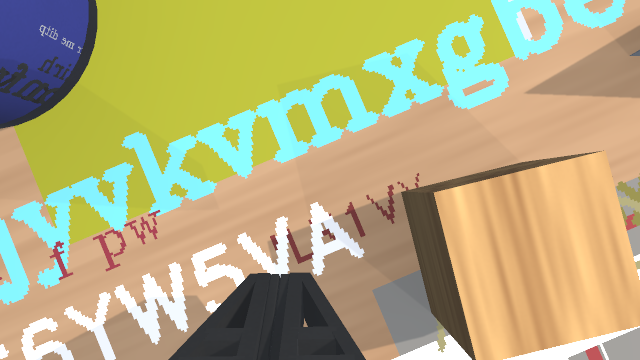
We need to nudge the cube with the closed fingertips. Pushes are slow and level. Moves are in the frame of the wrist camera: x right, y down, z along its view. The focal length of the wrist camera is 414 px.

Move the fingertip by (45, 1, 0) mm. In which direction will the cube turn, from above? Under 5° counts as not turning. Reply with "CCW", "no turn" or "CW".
CCW

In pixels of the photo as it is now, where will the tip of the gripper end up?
(481, 294)

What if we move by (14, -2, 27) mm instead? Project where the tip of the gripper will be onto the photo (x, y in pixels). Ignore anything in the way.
(337, 257)

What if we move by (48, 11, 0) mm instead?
(491, 339)
